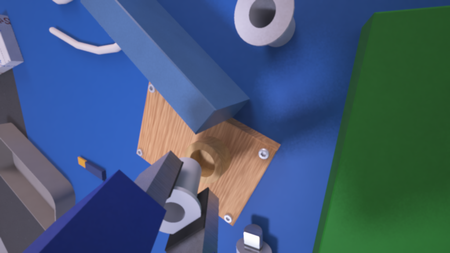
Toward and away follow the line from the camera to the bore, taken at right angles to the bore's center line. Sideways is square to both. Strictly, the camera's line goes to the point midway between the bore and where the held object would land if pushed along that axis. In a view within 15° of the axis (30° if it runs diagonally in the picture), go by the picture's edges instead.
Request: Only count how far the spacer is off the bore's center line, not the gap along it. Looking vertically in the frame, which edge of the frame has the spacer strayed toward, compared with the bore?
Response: The top edge

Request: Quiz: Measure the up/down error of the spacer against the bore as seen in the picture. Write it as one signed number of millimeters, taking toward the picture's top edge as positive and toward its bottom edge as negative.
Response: +2.0 mm

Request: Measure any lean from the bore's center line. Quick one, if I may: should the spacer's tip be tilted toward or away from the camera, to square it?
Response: Toward

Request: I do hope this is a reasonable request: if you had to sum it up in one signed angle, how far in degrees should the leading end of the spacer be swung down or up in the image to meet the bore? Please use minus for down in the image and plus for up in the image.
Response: -20°

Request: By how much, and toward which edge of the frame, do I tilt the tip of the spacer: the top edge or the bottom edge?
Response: 20° toward the bottom edge
